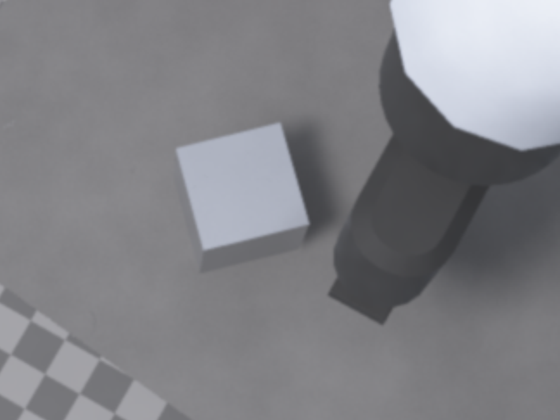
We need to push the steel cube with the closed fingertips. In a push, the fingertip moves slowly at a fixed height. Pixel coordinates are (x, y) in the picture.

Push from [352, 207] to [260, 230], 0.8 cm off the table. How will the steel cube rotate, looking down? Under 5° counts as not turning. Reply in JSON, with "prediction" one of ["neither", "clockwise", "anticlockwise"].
{"prediction": "clockwise"}
